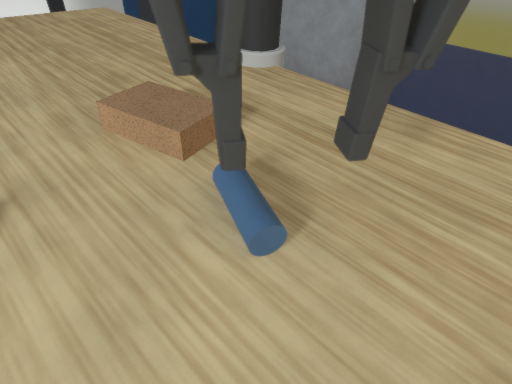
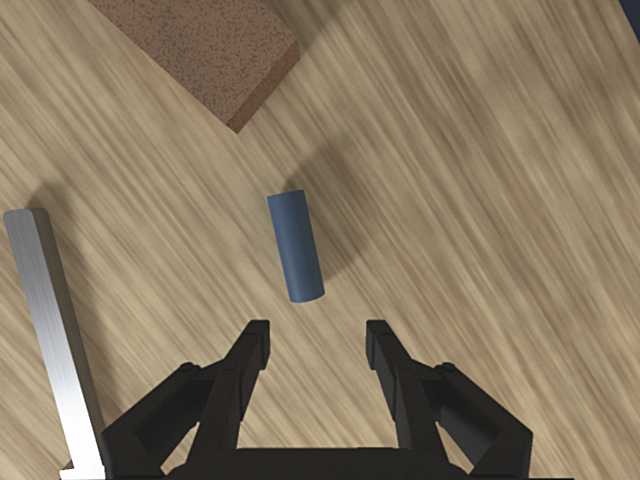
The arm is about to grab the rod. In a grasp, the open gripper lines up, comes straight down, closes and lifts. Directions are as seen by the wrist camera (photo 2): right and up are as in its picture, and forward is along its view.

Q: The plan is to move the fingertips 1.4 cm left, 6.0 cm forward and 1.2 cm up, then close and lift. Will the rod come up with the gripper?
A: Yes.

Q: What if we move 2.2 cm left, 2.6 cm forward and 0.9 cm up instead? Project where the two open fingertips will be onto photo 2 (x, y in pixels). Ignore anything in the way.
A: [240, 307] and [321, 307]

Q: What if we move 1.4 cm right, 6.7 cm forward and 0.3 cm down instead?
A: [304, 311] and [370, 311]
